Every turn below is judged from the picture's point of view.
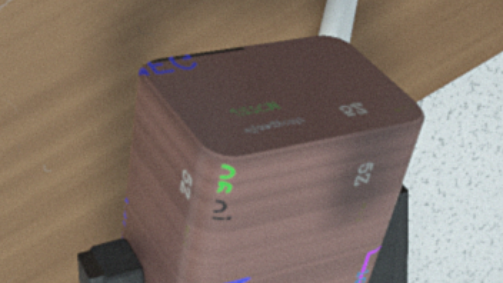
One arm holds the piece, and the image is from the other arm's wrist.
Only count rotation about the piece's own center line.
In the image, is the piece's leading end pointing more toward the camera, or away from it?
toward
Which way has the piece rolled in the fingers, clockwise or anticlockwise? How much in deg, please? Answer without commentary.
anticlockwise, 6.1°
